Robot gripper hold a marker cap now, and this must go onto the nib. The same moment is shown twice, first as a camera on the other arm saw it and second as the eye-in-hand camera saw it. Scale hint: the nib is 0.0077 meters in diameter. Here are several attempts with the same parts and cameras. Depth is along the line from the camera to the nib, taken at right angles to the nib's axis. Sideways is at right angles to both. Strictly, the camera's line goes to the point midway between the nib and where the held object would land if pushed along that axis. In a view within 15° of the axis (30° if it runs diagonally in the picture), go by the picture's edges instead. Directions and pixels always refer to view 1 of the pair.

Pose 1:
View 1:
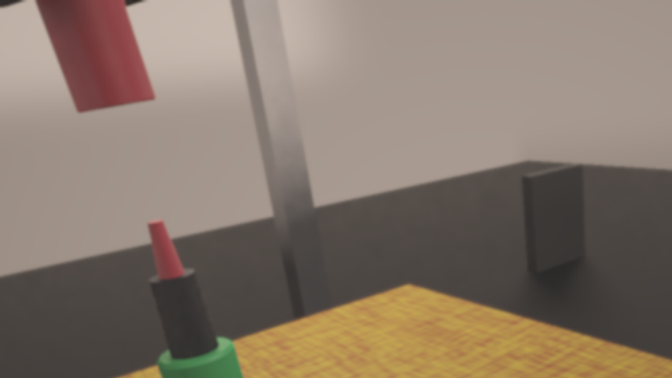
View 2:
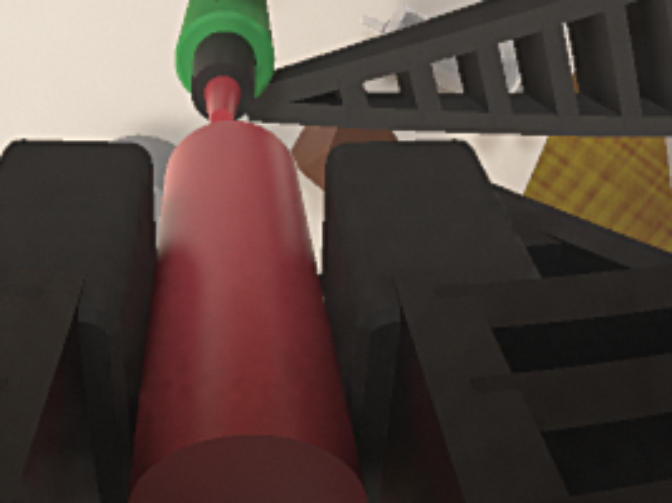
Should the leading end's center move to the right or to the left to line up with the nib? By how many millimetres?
0 mm
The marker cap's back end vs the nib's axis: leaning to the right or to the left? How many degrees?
2° left
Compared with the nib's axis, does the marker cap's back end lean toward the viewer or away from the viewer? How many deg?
0°
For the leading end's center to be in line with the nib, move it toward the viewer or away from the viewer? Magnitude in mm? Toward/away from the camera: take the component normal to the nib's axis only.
1 mm away
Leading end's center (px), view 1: (117, 106)
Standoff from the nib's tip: 17 mm

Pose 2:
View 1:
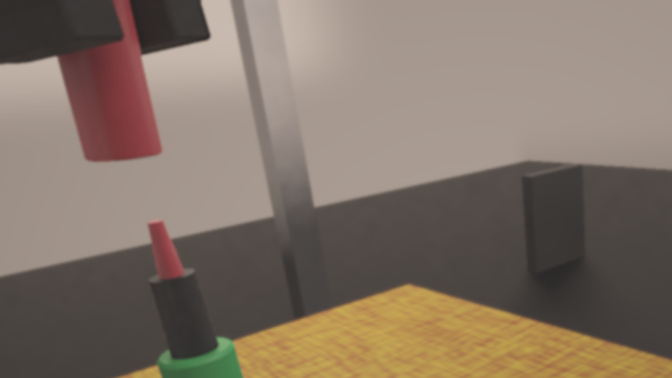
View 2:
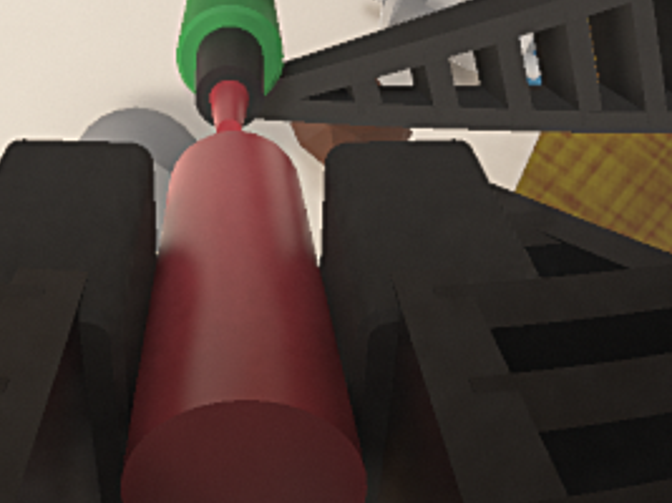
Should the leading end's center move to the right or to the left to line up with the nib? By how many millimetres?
1 mm right
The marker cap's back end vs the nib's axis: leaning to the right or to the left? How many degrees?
3° right
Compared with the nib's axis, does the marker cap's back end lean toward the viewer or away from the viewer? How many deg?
3° toward
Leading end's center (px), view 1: (124, 156)
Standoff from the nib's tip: 10 mm
